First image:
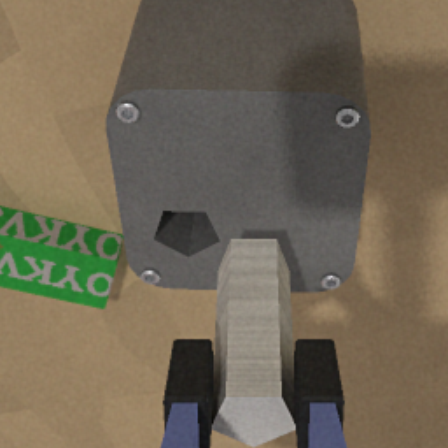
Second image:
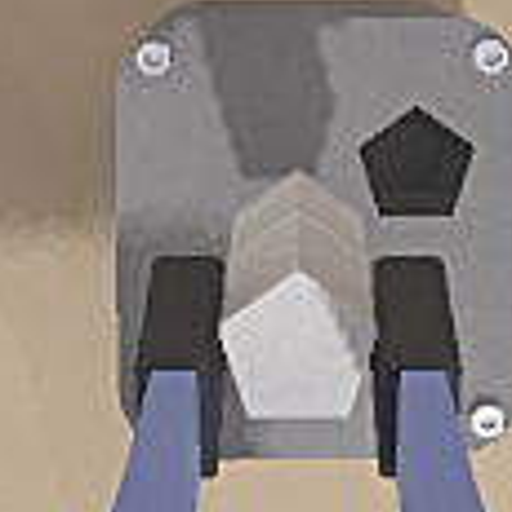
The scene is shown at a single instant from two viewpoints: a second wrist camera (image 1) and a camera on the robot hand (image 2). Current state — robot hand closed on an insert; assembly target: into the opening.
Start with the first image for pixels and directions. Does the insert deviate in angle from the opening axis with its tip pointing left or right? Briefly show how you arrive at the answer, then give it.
Tip at (253, 261)
30 mm back along its center line: (253, 369)
If it were straight, that would be at (247, 375)
The difference has a component of 4.8 px right
At about 5.16 px/mm, that's 4.8 / 5.16 = 0.9 mm
Its tail end leans asin(0.9 / 30) = 2° that way, so its tip points left
Answer: Left
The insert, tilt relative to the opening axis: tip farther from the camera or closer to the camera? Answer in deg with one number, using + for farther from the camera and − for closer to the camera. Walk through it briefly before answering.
Tip at (253, 261)
30 mm back along its center line: (253, 369)
If it were straight, that would be at (247, 375)
The difference has a component of 6.6 px closer to the camera
At about 3.05 px/mm, that's 6.6 / 3.05 = 2.2 mm
Its tail end leans asin(2.2 / 30) = 4° that way, so its tip points farther from the camera
Answer: 4
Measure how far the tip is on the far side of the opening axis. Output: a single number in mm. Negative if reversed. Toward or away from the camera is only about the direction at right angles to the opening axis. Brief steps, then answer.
Tip at (253, 261), opening at (186, 232)
Gap along the axis ≈ 14.6 mm
Pushed straight in, it lands at (256, 216)
Its miss has a component of 23.0 px closer to the camera
Scale that way ≈ 2.99 px/mm
Offset = 23.0 / 2.99 = 7.7 mm
Answer: -7.7
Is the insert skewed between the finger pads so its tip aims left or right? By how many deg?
0°
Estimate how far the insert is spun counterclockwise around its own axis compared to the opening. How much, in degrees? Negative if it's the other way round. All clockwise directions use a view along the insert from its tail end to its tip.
0
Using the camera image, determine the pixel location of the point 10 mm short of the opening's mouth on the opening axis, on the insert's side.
(181, 263)
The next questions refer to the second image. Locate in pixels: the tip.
(298, 233)
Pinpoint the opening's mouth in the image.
(416, 166)
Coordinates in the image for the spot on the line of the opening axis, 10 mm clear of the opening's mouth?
(425, 179)
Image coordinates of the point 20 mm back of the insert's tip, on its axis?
(298, 282)
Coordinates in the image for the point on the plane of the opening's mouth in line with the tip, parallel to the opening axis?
(294, 210)
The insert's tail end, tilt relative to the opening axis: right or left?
Left
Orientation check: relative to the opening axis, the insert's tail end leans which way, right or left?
Left
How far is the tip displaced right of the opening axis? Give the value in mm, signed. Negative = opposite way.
-16.9
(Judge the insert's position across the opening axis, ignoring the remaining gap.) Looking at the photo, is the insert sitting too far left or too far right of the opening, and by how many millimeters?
Too far left, 16.9 mm
